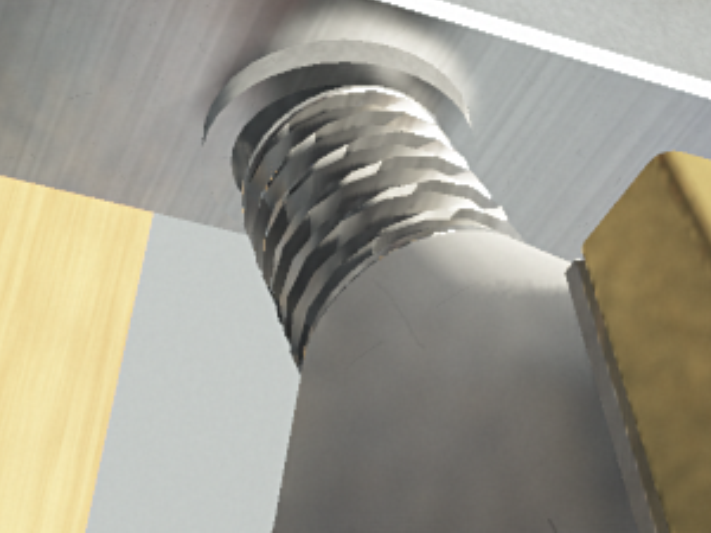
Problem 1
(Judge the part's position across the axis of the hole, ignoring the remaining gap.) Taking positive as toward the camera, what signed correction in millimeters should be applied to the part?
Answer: -3 mm
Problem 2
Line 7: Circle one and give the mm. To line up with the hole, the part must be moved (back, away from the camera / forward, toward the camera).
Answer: Back, away from the camera, 3 mm
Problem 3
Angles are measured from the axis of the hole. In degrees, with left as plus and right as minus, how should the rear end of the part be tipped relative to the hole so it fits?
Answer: +16°
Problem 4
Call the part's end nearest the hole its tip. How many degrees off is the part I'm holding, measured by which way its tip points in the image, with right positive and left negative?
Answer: -16°
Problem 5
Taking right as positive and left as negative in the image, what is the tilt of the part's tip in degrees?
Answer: -16°
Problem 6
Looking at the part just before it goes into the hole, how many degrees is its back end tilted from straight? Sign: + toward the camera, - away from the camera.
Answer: +11°
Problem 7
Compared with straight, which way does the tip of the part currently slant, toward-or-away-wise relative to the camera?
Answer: Away from the camera
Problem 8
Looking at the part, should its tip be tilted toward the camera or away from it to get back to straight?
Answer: toward
